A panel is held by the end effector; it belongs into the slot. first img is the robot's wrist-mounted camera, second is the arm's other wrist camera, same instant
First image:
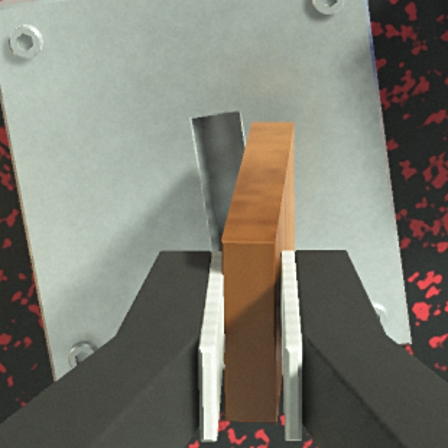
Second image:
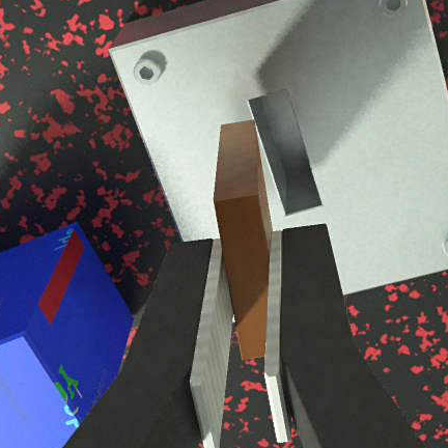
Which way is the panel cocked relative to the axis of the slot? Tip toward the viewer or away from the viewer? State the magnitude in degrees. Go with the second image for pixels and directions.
Away, 8.6 deg
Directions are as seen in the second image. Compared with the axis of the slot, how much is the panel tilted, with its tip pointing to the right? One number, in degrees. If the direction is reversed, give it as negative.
-2.6
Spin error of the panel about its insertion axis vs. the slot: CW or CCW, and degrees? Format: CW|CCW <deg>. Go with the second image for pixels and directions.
CW 7.9
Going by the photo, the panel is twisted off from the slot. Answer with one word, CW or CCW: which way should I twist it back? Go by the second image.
CCW
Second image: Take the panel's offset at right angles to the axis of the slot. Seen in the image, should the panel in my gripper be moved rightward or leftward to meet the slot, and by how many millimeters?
Rightward, 6.4 mm
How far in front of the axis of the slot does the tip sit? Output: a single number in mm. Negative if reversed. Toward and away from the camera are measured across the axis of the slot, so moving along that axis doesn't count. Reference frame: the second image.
-2.7
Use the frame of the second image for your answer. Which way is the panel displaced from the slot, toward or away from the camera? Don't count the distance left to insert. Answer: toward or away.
away
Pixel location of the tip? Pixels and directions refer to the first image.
(273, 196)
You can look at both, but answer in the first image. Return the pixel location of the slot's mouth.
(227, 193)
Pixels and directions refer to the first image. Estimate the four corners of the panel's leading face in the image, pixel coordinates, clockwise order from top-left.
(252, 121), (294, 121), (294, 269), (254, 268)
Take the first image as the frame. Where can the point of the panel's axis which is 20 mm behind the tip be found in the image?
(263, 256)
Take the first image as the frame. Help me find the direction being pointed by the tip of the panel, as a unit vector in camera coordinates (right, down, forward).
[0.08, -0.33, 0.94]
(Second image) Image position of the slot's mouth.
(286, 154)
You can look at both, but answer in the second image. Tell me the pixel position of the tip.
(248, 183)
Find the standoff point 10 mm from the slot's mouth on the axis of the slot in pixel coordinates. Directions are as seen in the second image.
(285, 178)
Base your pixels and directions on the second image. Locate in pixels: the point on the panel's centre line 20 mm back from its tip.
(248, 223)
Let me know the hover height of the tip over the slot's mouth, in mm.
7.5 mm
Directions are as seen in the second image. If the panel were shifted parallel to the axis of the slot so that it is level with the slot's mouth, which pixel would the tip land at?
(250, 165)
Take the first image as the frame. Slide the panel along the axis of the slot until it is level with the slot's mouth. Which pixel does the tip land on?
(273, 184)
